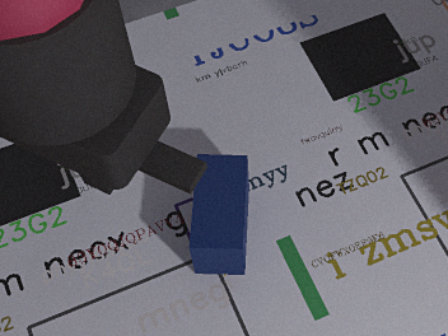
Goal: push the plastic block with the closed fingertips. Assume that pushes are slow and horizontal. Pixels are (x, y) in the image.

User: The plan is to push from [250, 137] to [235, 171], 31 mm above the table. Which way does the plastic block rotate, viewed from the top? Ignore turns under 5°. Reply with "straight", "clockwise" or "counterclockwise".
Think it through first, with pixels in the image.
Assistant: In the image, it goes mostly down.
The center of mass is at [221, 215]. Projected to the push's height, it's at [220, 207].
The push's line passes through the center of mass.
Pushing down, through the center of mass, slides it with almost no turn.
Answer: straight
